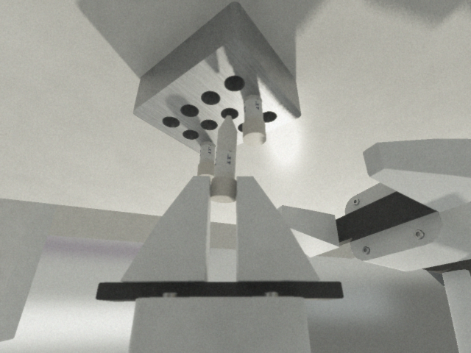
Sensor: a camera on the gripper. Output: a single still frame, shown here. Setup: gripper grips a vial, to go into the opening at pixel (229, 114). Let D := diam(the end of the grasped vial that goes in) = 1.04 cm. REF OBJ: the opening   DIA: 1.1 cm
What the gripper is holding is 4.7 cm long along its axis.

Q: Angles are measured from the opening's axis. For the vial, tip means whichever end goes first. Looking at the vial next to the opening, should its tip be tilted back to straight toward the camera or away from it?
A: Its tip should be tilted back away from the camera.

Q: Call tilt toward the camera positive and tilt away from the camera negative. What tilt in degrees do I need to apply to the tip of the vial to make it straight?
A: -6.2°

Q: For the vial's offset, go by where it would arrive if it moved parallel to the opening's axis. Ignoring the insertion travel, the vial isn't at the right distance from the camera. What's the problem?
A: It's too close to the camera.

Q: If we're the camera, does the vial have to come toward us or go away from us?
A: away from us

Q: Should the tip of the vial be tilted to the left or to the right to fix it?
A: The tip should be tilted to the left.

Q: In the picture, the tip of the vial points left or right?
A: right
